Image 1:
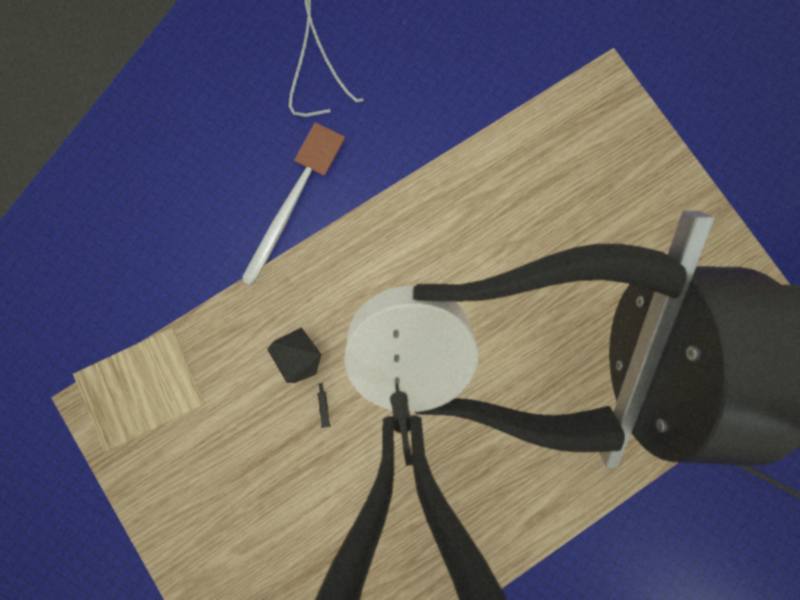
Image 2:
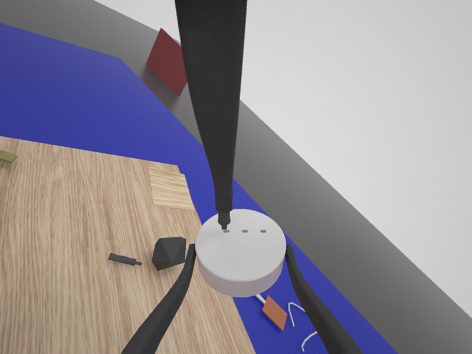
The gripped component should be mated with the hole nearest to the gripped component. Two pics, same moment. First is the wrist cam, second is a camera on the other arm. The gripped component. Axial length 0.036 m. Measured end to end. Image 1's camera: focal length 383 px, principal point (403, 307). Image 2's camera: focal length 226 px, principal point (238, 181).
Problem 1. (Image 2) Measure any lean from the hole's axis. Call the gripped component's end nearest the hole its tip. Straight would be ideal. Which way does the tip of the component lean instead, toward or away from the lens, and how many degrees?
Away from the lens, 4.9°

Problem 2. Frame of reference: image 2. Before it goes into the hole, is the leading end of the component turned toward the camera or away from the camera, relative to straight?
away

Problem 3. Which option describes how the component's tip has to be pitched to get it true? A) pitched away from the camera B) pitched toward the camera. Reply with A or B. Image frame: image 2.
B

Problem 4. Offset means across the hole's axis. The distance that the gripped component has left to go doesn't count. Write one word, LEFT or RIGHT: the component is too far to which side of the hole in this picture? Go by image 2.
LEFT
